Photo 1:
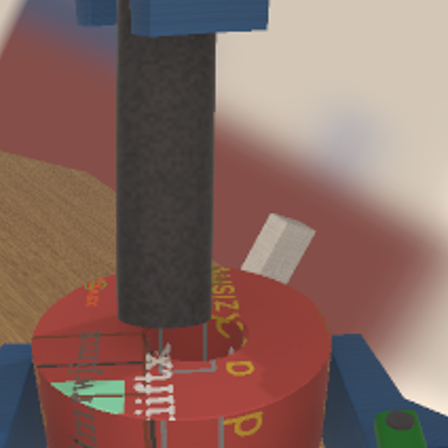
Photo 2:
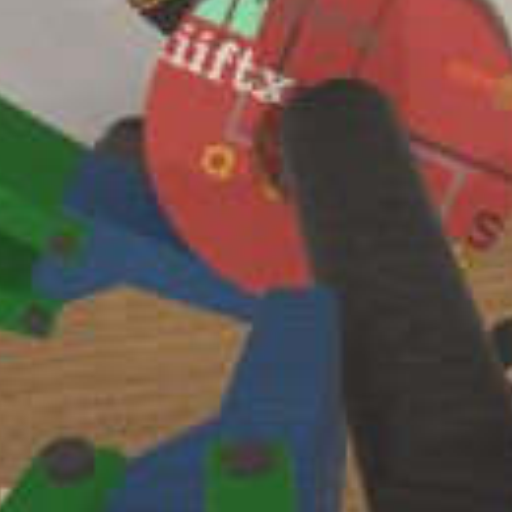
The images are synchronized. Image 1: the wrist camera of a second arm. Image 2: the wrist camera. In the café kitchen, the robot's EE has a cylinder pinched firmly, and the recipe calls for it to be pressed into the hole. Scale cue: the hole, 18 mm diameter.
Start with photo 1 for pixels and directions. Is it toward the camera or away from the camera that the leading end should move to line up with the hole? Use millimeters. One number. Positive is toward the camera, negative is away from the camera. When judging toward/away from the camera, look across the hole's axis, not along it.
2
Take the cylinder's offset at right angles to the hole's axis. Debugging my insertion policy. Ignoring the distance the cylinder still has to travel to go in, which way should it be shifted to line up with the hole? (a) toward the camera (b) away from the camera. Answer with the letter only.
a
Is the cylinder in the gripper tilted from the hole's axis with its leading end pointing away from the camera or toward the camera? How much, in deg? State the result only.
Toward, 15 deg
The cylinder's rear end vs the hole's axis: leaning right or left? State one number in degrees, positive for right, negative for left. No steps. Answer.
2
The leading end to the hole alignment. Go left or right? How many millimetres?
Right, 6 mm
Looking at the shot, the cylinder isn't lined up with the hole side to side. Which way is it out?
Left
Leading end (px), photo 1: (164, 315)
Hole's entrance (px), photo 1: (195, 332)
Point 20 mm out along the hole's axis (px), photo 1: (193, 230)
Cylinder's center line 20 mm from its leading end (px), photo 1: (164, 206)
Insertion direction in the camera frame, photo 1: [0.00, 0.88, 0.48]
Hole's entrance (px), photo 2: (314, 153)
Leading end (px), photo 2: (339, 132)
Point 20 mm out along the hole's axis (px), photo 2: (302, 213)
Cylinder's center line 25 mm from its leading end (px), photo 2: (370, 231)
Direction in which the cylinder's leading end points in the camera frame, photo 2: [-0.25, -0.55, 0.80]
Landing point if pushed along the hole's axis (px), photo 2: (340, 125)
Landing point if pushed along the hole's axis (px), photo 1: (164, 328)
